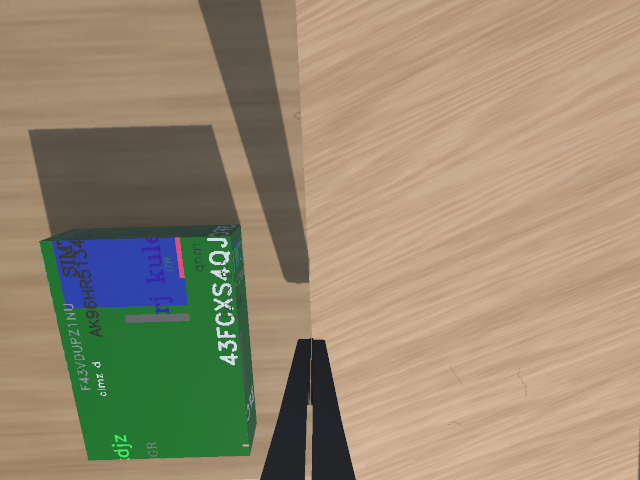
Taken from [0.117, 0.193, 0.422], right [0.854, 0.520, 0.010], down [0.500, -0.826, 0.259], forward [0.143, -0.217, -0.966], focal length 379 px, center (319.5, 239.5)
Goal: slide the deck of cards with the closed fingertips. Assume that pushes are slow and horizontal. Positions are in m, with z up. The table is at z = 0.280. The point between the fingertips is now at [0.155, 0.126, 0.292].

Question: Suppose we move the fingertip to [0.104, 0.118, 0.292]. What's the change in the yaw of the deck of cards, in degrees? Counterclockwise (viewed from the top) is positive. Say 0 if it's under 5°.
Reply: 25
